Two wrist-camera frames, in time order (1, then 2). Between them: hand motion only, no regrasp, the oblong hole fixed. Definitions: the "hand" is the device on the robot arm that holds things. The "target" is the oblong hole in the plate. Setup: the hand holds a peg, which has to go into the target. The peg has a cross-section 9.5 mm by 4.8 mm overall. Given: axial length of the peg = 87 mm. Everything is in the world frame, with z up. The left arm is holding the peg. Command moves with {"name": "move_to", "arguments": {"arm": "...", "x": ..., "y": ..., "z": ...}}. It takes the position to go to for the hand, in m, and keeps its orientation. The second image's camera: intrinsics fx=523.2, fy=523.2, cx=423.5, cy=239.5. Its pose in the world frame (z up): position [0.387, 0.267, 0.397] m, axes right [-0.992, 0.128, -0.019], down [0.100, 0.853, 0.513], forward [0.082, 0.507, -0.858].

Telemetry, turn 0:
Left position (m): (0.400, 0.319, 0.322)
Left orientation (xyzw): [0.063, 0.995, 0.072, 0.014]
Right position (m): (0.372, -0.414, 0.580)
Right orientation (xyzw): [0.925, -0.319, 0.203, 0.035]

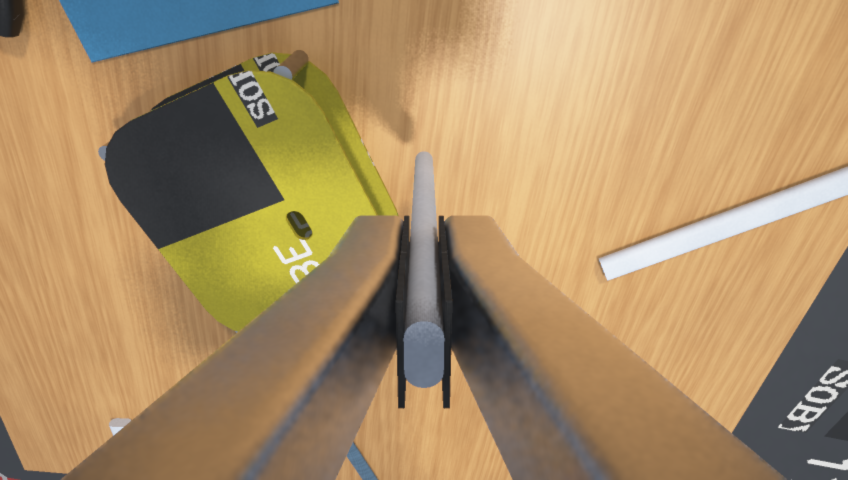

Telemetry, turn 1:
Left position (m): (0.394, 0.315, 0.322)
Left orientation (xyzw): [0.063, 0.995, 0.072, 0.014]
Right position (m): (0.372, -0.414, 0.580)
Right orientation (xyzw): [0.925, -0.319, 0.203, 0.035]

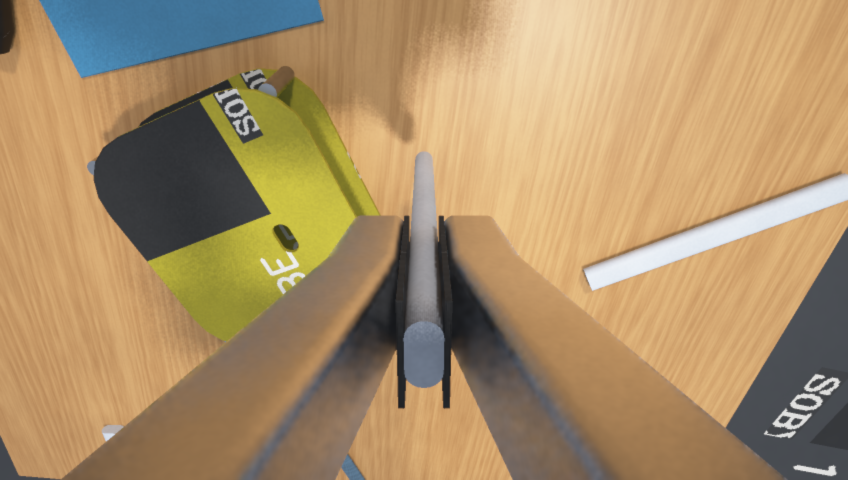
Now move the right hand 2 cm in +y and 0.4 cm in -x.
{"name": "move_to", "arguments": {"arm": "right", "x": 0.368, "y": -0.394, "z": 0.580}}
